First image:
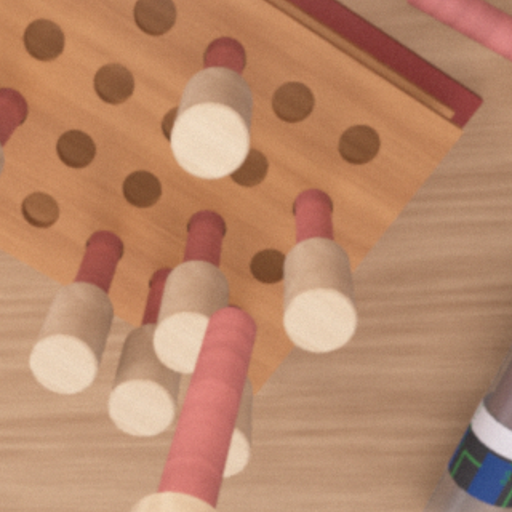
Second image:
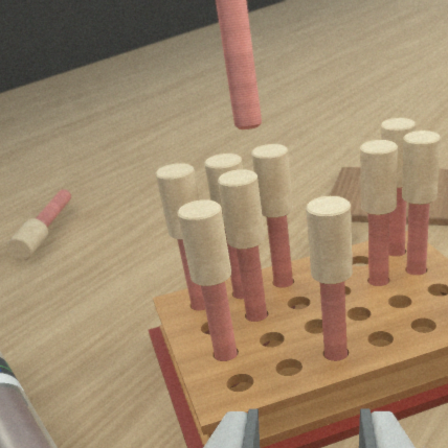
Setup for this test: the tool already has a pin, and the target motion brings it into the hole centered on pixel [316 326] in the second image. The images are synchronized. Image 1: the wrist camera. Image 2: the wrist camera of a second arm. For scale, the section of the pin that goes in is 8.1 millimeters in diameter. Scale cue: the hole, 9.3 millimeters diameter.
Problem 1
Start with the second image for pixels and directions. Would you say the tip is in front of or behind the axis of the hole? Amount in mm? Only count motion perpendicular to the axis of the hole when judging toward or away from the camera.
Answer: 5.8 mm in front
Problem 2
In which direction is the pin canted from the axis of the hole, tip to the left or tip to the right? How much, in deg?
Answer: 1 degree right
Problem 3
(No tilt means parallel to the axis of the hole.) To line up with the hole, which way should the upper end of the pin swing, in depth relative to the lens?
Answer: Toward the lens
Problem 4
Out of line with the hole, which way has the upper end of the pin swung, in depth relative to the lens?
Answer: Away from the lens
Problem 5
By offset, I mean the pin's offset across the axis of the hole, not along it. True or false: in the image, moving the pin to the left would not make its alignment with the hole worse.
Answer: False
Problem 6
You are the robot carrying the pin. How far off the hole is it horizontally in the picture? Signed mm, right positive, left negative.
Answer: -15.9 mm
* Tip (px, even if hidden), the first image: (233, 324)
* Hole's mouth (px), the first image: (182, 126)
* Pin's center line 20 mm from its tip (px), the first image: (213, 399)
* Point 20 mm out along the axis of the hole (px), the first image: (174, 155)
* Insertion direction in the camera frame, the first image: [0.11, -0.50, 0.86]
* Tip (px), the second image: (248, 127)
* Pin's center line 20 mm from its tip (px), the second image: (238, 54)
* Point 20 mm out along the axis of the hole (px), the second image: (313, 281)
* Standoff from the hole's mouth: 78.9 mm
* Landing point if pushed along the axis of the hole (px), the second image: (274, 339)
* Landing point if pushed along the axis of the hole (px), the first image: (246, 163)
